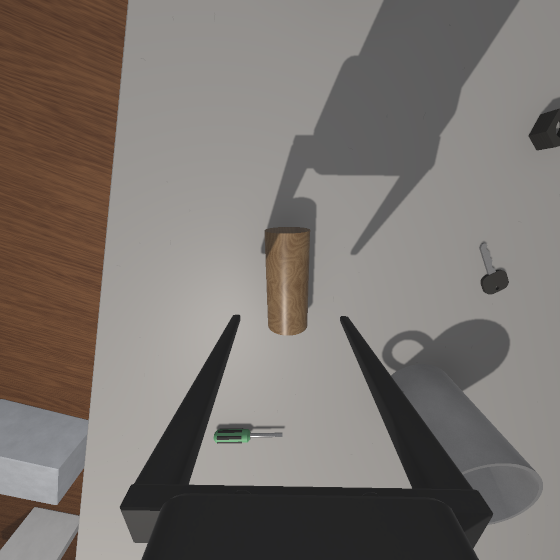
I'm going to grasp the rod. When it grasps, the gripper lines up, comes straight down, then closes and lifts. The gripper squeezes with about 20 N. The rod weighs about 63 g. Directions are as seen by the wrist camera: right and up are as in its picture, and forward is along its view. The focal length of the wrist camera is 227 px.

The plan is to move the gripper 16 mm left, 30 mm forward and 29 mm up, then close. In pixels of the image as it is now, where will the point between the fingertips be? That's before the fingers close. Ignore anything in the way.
[270, 280]

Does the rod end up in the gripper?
Yes.

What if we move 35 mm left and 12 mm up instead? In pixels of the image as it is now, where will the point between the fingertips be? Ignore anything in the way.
[244, 301]

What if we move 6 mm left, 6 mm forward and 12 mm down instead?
[282, 332]

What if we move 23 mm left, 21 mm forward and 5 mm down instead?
[262, 319]

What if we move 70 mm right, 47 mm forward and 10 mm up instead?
[359, 300]

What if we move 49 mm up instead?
[290, 254]

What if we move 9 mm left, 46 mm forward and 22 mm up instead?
[279, 287]

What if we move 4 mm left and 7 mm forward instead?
[284, 316]

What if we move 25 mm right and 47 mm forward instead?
[314, 309]
